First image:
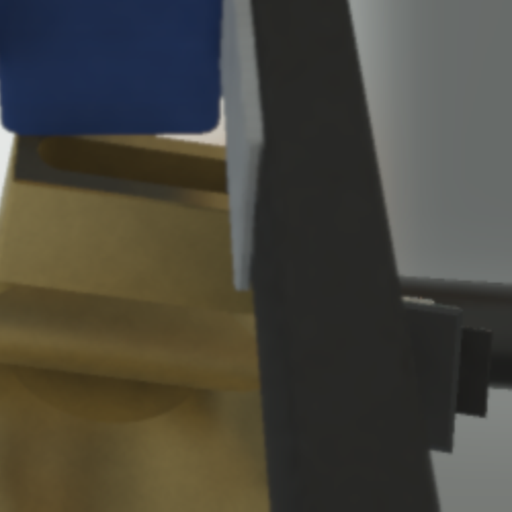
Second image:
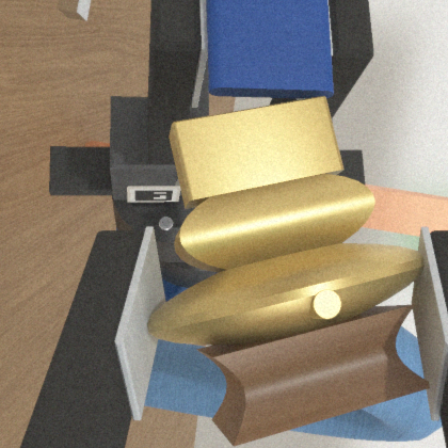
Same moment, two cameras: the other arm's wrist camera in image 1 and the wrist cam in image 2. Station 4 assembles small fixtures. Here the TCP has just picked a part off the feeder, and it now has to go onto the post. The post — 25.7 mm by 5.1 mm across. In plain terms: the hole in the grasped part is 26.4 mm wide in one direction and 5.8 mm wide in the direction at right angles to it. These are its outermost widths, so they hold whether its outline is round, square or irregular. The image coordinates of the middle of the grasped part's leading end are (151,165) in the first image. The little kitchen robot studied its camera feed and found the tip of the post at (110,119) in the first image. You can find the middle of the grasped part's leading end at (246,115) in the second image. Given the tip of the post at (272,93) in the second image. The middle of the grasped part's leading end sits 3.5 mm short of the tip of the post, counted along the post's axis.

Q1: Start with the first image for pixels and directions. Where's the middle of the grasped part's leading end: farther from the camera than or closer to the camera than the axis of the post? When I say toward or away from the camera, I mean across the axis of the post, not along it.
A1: closer
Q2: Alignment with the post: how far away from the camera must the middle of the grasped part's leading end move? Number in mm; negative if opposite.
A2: 4.0
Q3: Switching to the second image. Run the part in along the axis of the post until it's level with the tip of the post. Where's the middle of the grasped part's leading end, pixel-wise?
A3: (246,99)
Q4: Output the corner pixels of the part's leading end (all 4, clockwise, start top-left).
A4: (171,121), (326,94), (312,110), (168,136)
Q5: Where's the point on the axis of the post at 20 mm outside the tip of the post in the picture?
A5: (276,189)
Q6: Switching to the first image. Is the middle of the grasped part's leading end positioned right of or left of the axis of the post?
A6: right
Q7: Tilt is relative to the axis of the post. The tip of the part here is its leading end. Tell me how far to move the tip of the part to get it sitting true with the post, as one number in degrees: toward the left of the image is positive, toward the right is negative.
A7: 11.6°
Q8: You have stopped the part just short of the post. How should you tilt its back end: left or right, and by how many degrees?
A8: Right, 11.6°
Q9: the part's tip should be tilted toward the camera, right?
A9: yes
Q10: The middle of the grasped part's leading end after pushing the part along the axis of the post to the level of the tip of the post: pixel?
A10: (151,143)
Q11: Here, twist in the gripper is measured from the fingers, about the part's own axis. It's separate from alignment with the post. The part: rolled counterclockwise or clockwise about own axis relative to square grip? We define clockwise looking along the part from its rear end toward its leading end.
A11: clockwise
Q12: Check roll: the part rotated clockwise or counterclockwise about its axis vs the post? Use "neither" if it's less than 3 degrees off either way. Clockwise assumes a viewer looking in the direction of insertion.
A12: neither
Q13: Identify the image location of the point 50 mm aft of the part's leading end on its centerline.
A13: (74,442)
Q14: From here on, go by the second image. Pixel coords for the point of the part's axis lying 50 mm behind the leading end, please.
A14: (303,355)
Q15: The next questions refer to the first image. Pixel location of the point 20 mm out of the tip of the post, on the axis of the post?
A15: (111,238)
